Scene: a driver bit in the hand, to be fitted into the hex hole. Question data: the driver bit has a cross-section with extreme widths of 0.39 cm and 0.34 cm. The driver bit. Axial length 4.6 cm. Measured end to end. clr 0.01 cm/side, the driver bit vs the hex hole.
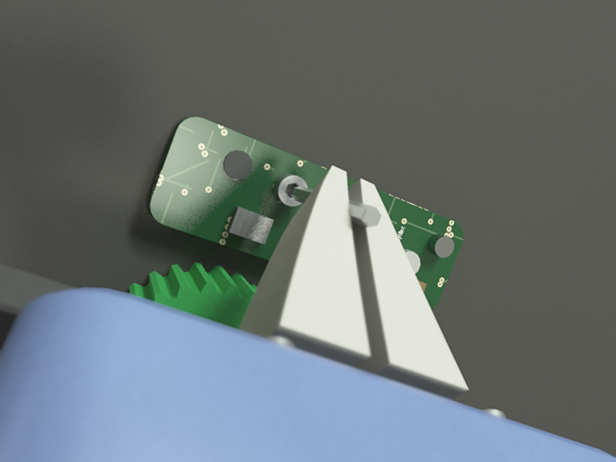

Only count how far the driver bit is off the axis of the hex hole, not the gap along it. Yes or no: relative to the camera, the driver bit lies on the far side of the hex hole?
No
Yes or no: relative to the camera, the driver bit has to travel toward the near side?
No
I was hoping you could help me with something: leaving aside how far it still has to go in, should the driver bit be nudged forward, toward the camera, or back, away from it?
back
